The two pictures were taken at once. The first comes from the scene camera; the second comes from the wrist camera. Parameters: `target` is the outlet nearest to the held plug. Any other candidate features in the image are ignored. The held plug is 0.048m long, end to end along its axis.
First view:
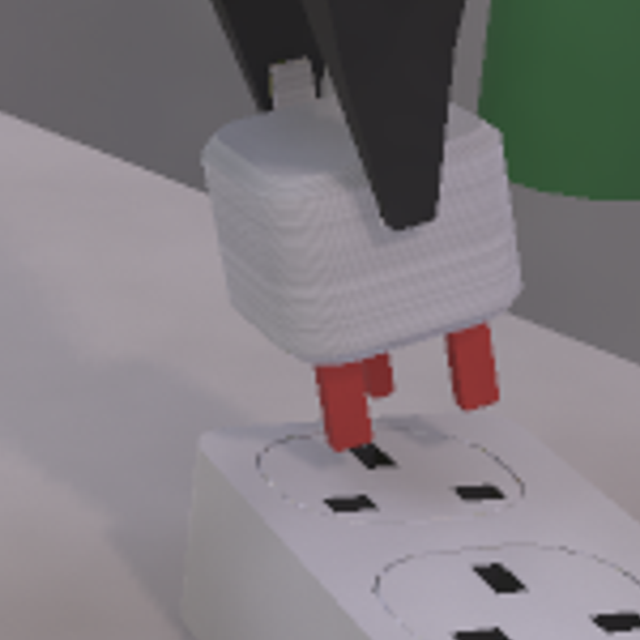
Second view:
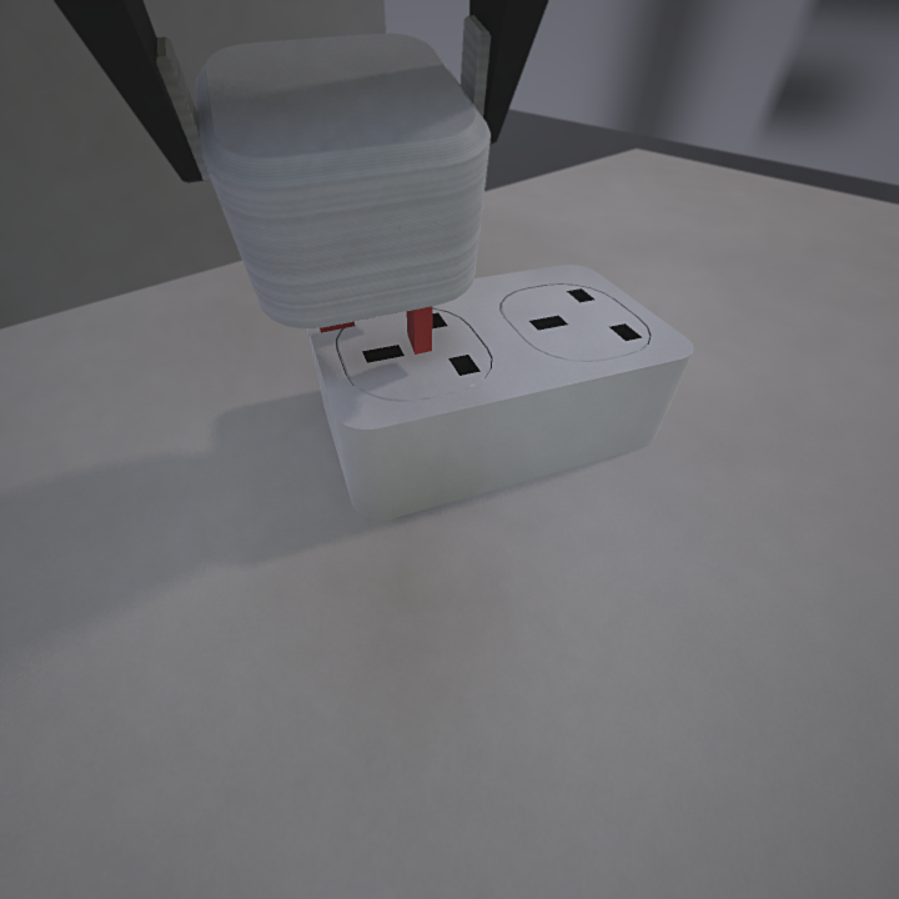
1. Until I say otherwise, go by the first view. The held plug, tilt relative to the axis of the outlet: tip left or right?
right

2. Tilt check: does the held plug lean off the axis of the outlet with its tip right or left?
right

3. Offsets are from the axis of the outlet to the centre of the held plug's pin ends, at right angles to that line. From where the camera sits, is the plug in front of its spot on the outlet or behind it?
behind

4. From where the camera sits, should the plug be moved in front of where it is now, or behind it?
in front

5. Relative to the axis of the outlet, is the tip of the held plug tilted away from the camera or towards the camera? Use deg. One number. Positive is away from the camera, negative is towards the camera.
3

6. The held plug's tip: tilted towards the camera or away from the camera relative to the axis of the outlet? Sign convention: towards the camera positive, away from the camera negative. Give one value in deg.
-3

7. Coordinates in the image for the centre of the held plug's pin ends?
(392, 405)

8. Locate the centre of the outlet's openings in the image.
(390, 474)

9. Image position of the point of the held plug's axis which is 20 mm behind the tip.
(374, 291)

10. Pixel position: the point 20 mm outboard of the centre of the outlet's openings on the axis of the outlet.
(405, 357)

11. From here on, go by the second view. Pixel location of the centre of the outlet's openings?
(412, 348)

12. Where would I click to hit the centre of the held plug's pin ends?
(368, 318)

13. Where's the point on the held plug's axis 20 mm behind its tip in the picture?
(358, 245)

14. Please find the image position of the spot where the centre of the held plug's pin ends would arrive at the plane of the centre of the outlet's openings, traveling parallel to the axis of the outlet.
(371, 347)

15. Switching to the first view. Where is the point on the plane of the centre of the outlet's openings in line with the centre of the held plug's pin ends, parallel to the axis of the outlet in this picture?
(387, 449)

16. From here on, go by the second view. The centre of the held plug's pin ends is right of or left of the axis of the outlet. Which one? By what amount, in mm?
10.2 mm left

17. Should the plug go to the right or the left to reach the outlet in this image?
The right
